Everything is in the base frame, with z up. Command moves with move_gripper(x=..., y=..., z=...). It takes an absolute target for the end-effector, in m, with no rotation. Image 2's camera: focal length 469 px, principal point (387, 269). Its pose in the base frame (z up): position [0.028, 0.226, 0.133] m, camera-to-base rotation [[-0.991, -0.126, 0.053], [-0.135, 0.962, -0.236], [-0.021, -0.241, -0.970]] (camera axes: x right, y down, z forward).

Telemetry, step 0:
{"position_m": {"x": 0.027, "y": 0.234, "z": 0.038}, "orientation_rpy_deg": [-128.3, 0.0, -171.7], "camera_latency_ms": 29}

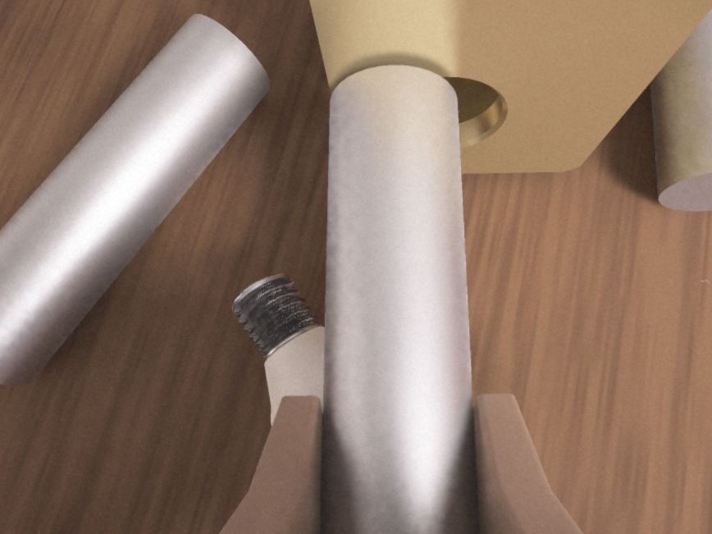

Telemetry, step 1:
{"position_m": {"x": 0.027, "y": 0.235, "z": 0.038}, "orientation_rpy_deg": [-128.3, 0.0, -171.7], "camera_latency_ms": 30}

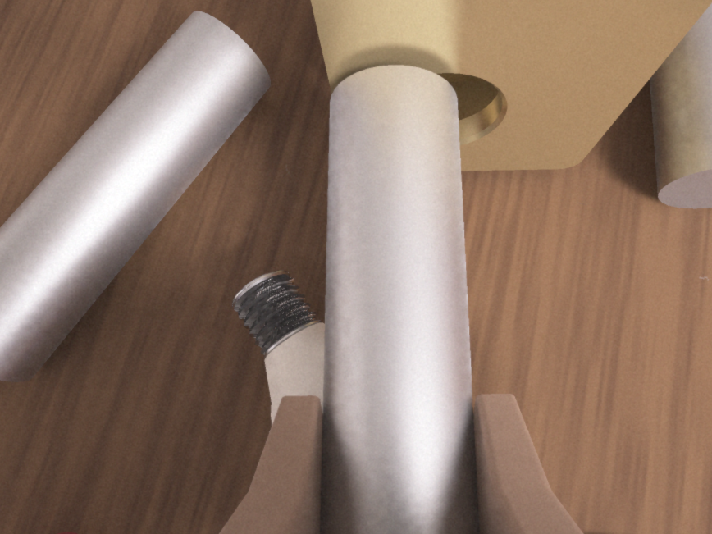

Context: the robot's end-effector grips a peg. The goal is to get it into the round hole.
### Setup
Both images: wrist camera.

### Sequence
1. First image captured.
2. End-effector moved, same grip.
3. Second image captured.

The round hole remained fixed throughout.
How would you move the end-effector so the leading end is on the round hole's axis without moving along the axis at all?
move_gripper(x=0.016, y=0.233, z=0.030)
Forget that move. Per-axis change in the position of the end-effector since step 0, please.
{"x": 0.000, "y": 0.001, "z": 0.000}
